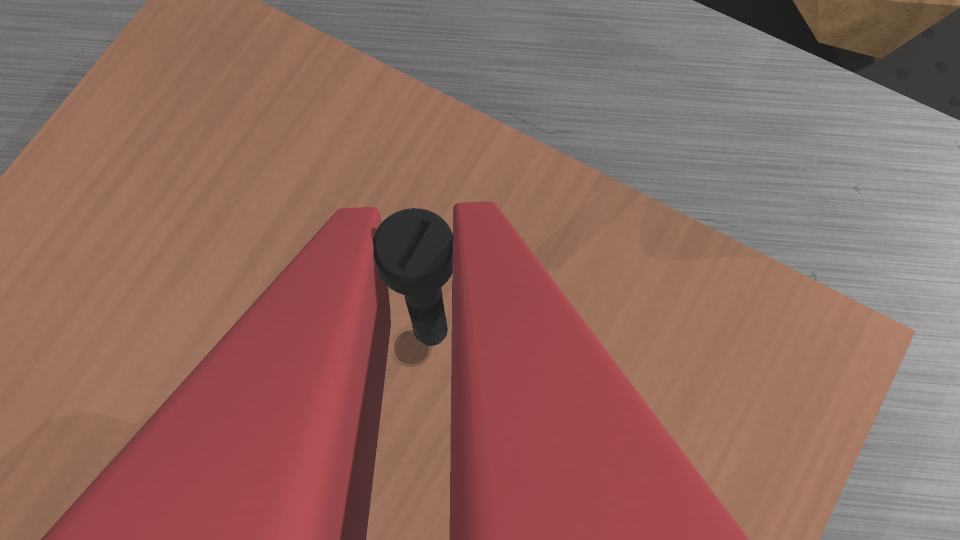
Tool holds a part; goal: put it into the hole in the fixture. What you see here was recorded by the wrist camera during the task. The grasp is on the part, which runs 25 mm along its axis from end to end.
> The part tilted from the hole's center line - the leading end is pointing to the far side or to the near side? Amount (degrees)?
Near side, 1°
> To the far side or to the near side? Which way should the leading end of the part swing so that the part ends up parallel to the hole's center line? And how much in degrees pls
Far side, 1°
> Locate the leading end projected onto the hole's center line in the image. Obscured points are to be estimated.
(401,322)
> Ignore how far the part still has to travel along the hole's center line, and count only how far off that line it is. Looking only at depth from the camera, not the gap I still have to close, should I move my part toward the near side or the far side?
Toward the far side.
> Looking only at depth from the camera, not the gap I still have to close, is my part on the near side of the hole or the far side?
It's on the near side.
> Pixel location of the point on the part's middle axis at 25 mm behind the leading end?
(412,243)
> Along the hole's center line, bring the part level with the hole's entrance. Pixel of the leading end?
(437,353)
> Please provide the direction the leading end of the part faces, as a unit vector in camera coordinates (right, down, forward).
[0.02, 0.38, 0.93]
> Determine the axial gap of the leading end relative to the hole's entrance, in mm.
10 mm
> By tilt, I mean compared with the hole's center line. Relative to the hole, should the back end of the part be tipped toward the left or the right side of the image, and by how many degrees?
Toward the left side, 2 degrees
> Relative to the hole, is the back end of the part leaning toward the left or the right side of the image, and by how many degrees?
Toward the right side, 2 degrees
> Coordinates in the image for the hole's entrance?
(411,346)
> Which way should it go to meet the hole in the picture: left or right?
Left
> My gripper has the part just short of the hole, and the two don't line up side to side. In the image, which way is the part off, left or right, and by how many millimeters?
Right, 3 mm
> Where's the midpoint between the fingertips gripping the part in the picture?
(421,265)
